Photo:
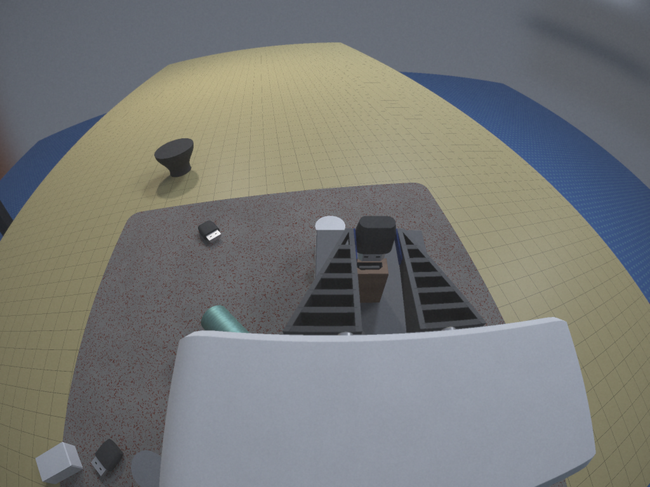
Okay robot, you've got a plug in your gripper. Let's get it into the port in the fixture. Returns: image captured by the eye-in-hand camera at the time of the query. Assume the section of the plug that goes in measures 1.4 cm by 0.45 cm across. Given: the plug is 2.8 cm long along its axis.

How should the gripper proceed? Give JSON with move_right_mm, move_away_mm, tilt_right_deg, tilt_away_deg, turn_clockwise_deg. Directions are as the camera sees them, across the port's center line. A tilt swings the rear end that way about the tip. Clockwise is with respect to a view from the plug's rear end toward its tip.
{"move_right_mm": 0.2, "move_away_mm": 0.0, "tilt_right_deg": 0, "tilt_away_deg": 0, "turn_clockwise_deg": 0}

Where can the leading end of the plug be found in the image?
[370, 258]

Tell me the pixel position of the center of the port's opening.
[369, 266]

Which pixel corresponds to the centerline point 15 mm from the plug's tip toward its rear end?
[374, 240]

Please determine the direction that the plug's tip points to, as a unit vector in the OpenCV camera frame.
[0.00, 0.63, 0.78]

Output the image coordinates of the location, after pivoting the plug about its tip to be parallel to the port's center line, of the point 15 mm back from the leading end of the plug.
[374, 240]

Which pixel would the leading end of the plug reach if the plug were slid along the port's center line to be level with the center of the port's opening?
[369, 266]
